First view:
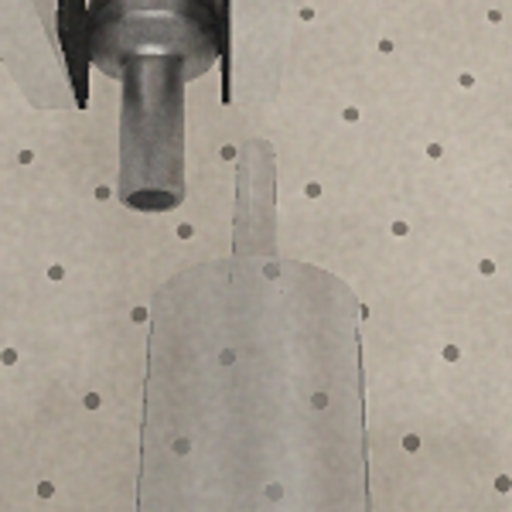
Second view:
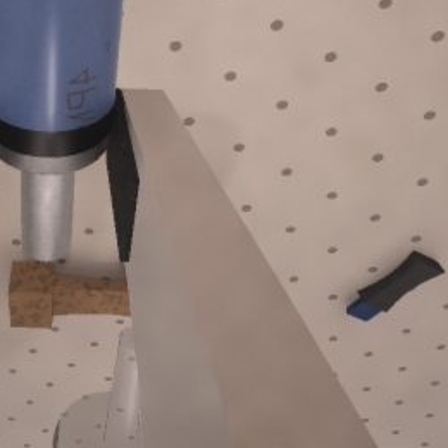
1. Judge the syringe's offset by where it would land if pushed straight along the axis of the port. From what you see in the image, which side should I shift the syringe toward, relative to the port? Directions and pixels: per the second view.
The left

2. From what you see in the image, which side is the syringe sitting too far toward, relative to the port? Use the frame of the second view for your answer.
The right

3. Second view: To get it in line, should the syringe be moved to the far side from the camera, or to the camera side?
To the far side from the camera, 15.6 mm.

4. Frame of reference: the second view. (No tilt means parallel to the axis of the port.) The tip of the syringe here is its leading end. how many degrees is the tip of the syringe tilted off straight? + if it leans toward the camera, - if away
-13°

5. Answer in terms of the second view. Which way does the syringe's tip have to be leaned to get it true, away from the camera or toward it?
Toward

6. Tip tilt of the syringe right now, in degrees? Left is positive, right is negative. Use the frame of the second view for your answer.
-2°

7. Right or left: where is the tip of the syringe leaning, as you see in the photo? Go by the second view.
right

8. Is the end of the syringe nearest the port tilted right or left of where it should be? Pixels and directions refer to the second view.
right
